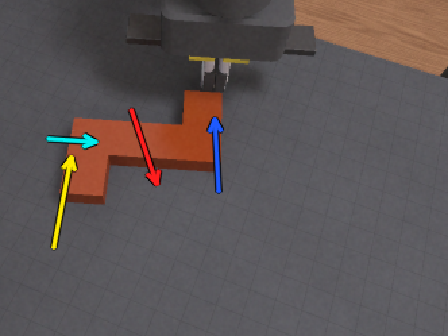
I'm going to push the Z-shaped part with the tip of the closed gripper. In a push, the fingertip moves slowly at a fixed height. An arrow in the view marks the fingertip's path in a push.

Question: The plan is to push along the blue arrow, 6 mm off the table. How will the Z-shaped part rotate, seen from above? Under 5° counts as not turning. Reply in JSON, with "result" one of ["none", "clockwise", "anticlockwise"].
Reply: {"result": "anticlockwise"}
